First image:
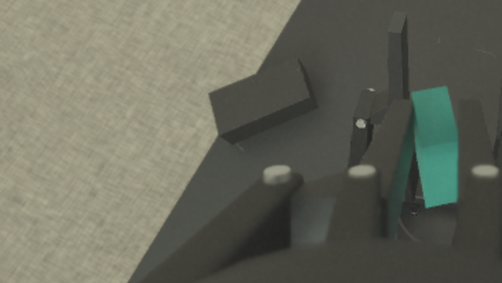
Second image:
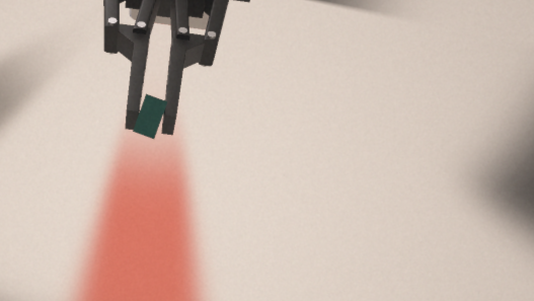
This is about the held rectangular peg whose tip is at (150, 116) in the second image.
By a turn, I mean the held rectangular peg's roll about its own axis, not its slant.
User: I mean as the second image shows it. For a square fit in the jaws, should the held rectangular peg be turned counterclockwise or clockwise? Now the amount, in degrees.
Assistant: counterclockwise, 12 degrees
